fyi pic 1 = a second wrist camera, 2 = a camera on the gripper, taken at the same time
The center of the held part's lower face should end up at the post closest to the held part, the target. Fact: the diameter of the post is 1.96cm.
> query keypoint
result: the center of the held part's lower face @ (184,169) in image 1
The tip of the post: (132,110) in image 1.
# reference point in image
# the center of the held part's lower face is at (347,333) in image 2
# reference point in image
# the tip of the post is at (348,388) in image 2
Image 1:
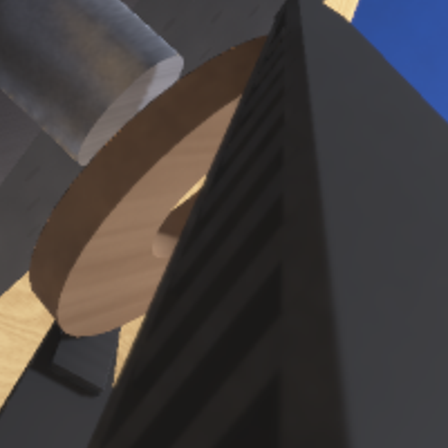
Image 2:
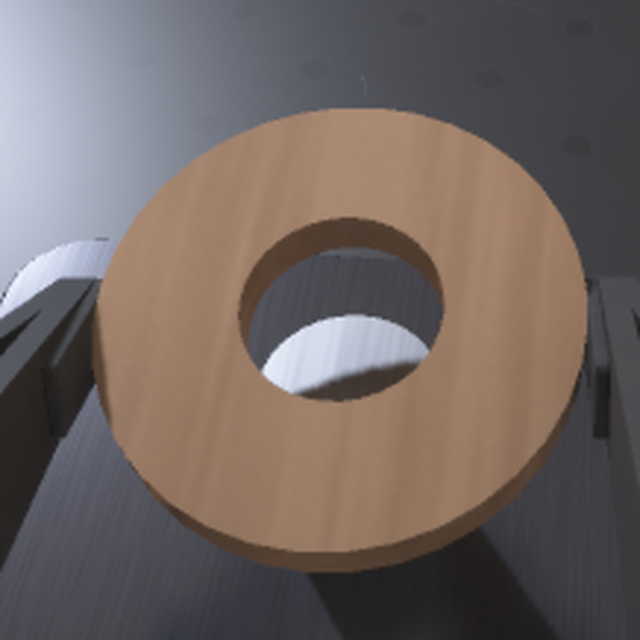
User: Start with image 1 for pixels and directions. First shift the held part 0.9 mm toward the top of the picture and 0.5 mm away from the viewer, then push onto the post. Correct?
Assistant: No. Tilt the held part's rear end 3.9 deg toward the top of the picture and 10.1 deg away from the viewer, pivoting on its leading end. Then make that move, and slide it straight on.
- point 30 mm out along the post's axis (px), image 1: (296,264)
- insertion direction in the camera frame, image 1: [-0.74, -0.65, 0.18]
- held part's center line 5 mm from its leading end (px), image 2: (342,310)
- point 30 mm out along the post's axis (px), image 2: (330,196)
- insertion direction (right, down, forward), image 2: [-0.02, 0.73, 0.68]
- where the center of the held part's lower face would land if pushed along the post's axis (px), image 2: (353,395)
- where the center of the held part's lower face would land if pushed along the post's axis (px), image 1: (126,115)

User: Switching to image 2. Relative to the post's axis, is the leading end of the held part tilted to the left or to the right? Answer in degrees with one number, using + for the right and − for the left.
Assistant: 3.0

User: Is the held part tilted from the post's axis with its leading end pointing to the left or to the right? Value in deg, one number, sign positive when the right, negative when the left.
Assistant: 3.0
